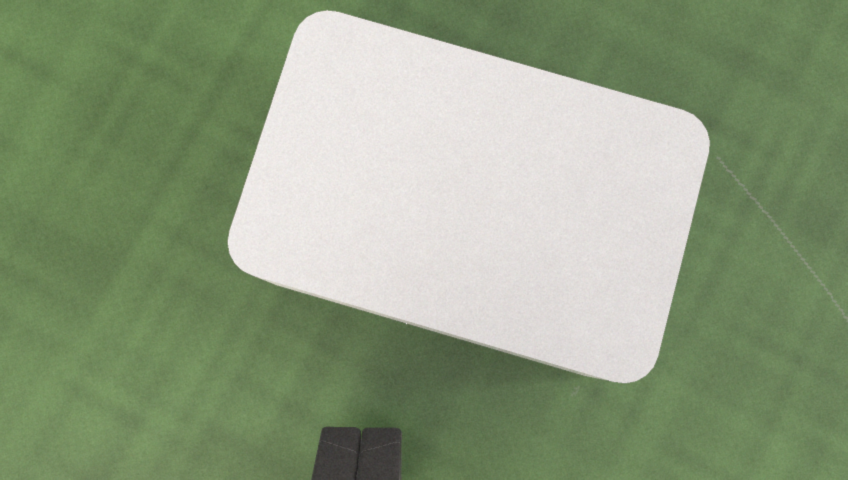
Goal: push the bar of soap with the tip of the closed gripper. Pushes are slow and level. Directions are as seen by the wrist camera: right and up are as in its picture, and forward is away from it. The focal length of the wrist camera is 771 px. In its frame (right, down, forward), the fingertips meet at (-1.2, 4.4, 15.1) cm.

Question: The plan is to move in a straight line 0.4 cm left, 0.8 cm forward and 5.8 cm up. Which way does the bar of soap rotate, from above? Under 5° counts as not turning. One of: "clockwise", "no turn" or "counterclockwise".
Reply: clockwise

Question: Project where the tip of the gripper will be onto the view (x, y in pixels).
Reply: (346, 173)

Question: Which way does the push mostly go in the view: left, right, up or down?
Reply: up

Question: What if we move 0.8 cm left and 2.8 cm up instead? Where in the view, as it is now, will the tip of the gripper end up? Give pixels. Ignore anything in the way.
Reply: (320, 322)
